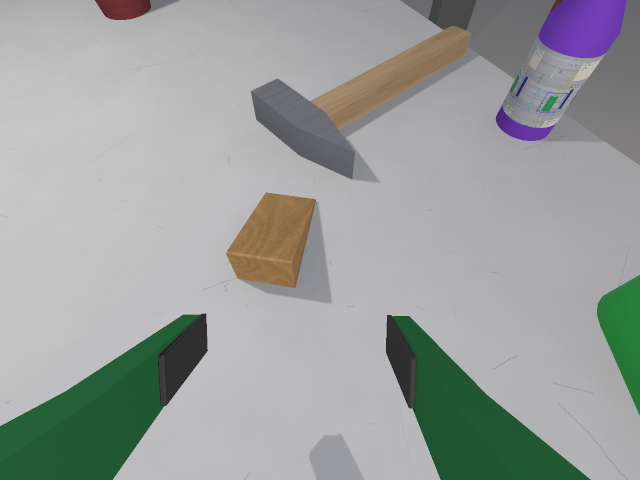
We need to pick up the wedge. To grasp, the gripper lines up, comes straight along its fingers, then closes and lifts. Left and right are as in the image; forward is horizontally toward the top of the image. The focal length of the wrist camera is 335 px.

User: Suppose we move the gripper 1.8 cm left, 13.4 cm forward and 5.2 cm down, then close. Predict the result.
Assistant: The fingers miss it, and close on air.

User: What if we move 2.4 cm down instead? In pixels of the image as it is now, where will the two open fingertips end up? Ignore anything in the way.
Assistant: (221, 347) and (377, 349)

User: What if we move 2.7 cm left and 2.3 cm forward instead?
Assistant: (158, 281) and (321, 282)
